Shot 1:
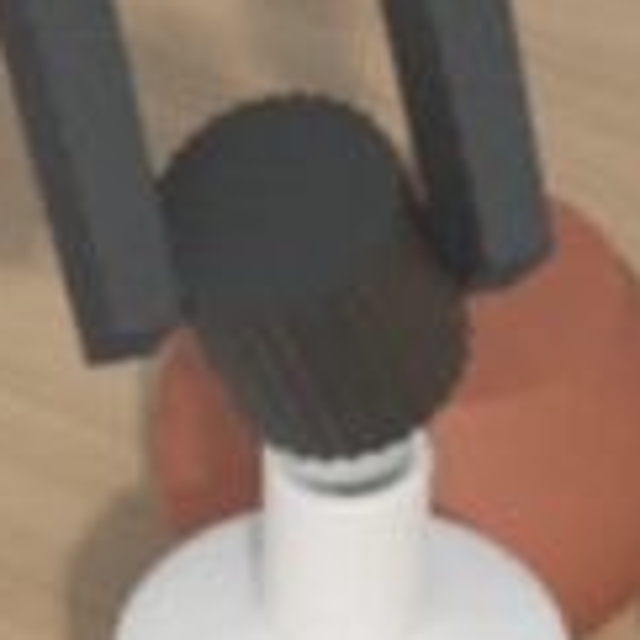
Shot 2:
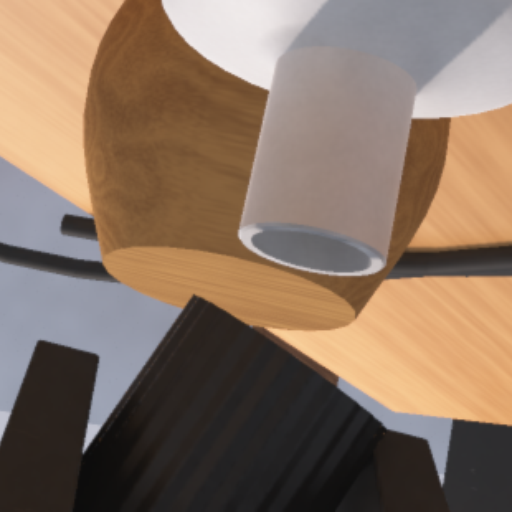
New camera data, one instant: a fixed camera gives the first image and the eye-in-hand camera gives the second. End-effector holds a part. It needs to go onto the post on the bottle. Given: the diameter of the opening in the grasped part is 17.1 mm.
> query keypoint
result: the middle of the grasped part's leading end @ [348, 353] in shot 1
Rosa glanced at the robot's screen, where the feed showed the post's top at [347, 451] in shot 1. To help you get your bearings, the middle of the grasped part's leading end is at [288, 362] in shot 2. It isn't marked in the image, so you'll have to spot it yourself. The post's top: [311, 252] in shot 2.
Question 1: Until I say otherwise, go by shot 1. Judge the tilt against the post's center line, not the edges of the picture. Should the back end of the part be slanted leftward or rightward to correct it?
It should be slanted rightward.
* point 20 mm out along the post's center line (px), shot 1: [351, 280]
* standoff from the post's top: 11.6 mm
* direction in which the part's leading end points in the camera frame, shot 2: [0.58, -0.80, 0.16]
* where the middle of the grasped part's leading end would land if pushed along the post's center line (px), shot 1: [345, 451]
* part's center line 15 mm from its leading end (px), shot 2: [201, 490]
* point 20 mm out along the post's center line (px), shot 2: [272, 447]
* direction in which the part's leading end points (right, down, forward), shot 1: [0.30, 0.46, 0.84]
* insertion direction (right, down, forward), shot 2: [0.23, -0.91, 0.35]
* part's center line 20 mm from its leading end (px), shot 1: [287, 232]
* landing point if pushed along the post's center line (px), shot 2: [310, 251]

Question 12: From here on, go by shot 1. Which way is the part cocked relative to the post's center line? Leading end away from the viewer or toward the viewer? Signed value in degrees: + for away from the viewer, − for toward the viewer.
18
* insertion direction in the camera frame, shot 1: [0.01, 0.71, 0.70]
